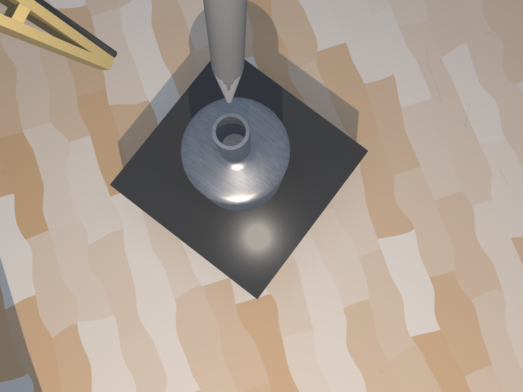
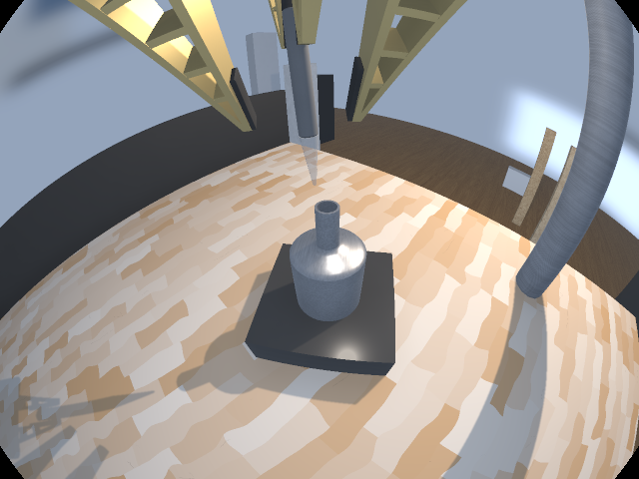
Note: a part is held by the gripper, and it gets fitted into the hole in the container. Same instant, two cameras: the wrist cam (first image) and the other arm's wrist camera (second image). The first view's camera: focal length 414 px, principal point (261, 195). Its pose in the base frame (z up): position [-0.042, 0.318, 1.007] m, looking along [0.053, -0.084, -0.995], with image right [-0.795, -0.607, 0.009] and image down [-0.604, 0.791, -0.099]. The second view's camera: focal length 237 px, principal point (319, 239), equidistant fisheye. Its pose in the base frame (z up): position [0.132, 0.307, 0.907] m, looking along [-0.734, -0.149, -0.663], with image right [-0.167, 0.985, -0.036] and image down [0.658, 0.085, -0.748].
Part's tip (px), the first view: (229, 100)
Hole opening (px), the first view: (230, 131)
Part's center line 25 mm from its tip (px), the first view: (228, 75)
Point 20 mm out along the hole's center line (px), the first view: (227, 119)
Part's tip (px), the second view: (314, 184)
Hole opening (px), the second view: (327, 206)
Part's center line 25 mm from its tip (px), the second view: (310, 147)
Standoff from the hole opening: 19 mm
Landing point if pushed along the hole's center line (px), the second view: (316, 209)
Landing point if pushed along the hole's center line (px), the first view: (231, 114)
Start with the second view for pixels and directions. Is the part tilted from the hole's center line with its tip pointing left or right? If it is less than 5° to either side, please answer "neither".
neither
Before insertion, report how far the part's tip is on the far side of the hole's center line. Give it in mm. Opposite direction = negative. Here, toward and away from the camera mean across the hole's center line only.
-3
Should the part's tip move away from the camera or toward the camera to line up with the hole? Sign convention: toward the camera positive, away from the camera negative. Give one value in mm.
-3
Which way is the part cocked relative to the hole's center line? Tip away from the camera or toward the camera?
Toward
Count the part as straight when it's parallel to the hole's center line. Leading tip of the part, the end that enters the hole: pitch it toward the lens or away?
Away
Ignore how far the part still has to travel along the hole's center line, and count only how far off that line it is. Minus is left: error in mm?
-8 mm
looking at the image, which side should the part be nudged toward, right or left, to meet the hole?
right
